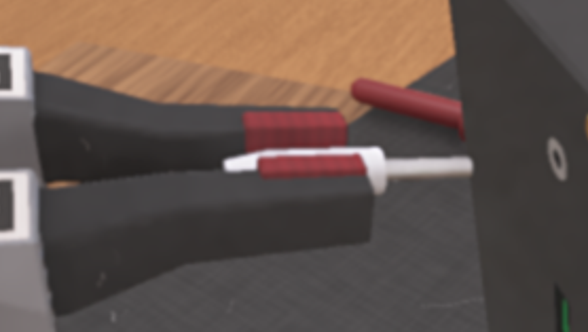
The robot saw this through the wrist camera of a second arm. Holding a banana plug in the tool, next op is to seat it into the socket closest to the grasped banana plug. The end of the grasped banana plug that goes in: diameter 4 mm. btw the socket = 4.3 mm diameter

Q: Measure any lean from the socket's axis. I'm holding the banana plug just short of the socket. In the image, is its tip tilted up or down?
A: Down
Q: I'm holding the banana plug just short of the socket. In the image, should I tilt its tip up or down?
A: Up
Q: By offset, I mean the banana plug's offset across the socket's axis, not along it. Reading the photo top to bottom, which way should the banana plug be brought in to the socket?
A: Toward the bottom
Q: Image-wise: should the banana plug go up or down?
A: Down
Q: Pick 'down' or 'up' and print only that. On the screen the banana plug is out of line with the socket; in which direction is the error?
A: up
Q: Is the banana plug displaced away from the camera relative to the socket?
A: No
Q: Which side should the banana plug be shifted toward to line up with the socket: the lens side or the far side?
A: the far side
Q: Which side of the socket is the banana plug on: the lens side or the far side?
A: the lens side
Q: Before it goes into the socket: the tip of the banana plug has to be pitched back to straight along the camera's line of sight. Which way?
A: Toward the lens
